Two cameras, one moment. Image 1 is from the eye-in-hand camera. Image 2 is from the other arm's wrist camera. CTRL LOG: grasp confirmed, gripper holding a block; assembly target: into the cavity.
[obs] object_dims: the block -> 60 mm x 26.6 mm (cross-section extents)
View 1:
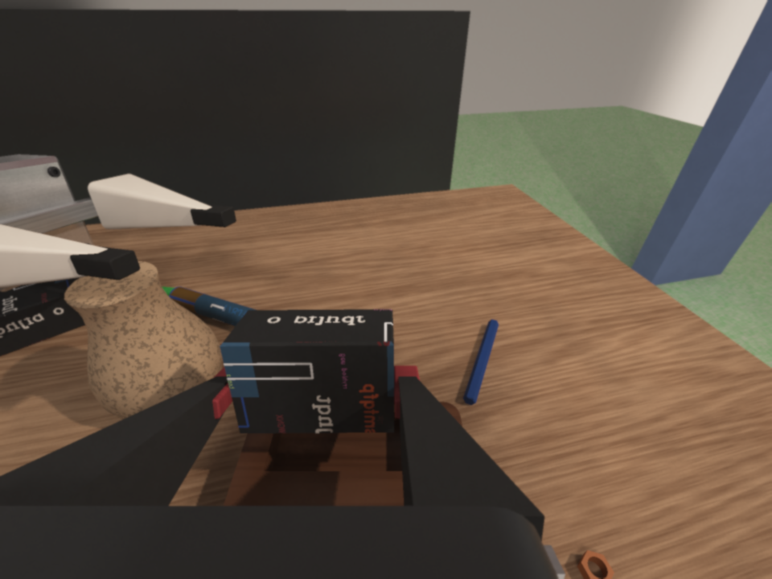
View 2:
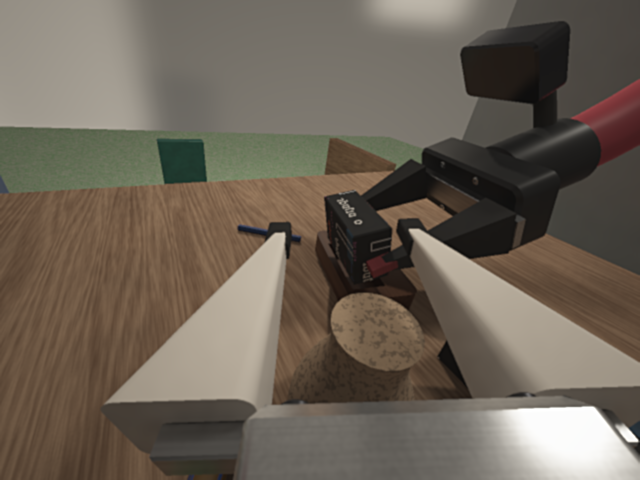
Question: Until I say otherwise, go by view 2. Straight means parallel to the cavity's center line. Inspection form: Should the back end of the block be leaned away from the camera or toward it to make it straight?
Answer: The back end should be leaned 7° away from the camera.
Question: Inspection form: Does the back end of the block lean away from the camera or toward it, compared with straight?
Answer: The back end leans 7° toward the camera.
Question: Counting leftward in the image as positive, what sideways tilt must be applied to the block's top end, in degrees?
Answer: -11°
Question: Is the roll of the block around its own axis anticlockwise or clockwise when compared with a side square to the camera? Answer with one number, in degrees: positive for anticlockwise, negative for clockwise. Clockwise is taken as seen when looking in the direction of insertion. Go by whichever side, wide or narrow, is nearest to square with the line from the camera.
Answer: 22
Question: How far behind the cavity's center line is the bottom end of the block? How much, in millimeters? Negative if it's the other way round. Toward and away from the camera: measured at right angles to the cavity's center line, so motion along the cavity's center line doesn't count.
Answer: -9.1
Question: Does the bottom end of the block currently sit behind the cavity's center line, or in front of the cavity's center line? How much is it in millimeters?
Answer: in front, 9.1 mm
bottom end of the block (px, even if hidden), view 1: [322, 410]
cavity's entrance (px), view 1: [341, 439]
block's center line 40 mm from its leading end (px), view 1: [314, 328]
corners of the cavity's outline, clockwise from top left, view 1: [279, 411], [409, 411], [413, 471], [263, 471]
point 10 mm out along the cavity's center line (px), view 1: [339, 426]
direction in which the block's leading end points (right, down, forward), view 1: [0.01, 0.91, 0.41]
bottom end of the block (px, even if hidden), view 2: [355, 255]
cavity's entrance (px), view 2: [354, 262]
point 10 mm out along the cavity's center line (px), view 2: [356, 253]
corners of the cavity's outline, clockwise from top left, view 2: [328, 243], [355, 242], [385, 286], [352, 289]
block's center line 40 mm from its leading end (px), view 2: [354, 211]
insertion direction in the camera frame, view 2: [-0.13, 0.85, 0.51]
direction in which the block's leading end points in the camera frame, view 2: [0.10, 0.82, 0.57]
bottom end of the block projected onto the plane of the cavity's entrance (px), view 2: [351, 268]
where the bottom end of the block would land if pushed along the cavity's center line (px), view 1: [325, 428]
